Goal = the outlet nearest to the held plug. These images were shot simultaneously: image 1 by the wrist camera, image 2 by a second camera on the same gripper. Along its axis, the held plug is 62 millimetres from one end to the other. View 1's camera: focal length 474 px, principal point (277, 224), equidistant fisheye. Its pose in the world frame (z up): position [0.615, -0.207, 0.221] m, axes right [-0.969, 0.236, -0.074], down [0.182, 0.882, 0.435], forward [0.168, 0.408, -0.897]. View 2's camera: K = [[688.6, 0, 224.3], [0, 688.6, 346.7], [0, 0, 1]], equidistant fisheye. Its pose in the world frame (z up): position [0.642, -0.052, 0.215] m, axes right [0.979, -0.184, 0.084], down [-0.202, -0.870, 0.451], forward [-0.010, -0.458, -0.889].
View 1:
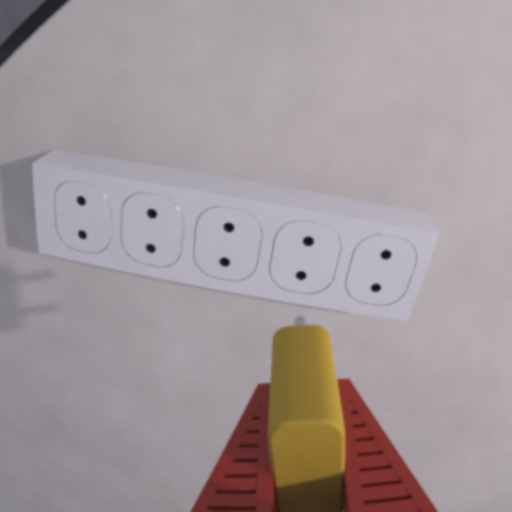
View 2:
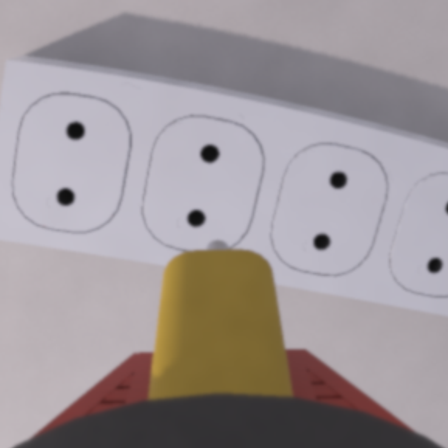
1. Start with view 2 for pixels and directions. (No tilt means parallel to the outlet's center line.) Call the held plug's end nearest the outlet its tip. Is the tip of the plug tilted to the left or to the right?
The tip is tilted to the right.
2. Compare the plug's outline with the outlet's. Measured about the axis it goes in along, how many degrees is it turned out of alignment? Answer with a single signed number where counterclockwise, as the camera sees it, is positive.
+13 degrees
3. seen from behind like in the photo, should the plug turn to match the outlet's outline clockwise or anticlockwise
clockwise
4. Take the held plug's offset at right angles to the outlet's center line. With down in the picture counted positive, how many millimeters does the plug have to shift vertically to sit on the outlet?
-5 mm
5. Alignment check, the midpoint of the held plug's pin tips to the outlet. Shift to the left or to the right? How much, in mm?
1 mm right
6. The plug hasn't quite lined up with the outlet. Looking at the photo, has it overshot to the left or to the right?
It has overshot to the left.
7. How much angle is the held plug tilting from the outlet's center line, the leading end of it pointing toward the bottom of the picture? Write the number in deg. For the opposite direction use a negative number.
-8
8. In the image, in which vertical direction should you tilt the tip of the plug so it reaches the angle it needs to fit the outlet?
Down
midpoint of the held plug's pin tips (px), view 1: (301, 344)
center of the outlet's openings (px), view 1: (304, 258)
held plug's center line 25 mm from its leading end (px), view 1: (304, 388)
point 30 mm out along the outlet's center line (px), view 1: (302, 294)
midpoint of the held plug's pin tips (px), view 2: (218, 294)
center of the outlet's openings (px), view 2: (203, 186)
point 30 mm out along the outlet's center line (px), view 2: (209, 215)
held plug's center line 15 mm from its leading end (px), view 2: (219, 338)
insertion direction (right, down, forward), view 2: [-0.08, -0.45, 0.89]
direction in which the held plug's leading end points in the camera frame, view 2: [-0.02, -0.57, 0.82]
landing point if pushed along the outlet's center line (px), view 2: (200, 202)
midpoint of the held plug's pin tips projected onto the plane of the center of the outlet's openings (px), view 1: (306, 250)
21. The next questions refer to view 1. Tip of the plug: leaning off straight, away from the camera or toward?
Away
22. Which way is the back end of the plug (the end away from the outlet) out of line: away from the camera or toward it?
Toward it
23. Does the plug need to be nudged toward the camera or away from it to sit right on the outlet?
Away from it
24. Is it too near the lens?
Yes
